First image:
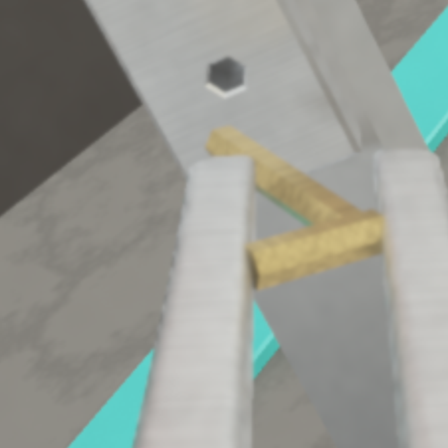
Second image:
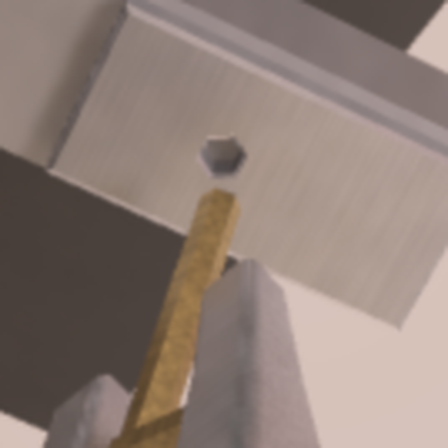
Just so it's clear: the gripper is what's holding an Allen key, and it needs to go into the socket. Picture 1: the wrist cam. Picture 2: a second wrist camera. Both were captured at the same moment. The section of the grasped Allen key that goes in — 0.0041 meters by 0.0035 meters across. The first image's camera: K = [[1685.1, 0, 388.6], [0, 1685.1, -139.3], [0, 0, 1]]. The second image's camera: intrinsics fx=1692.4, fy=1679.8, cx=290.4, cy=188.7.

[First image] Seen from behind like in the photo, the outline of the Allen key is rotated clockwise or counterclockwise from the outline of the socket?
clockwise

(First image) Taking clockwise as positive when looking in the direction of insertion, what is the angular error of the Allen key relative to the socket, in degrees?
23°

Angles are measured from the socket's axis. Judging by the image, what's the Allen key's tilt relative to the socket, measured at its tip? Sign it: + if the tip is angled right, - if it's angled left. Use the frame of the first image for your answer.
-25°

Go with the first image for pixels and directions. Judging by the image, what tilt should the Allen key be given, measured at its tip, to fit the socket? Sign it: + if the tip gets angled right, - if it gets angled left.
25°

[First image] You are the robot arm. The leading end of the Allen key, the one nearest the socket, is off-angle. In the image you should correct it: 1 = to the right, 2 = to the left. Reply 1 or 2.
1

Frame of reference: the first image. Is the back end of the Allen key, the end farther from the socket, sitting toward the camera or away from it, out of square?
Toward the camera

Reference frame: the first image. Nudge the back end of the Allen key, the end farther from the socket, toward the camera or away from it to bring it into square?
Away from it
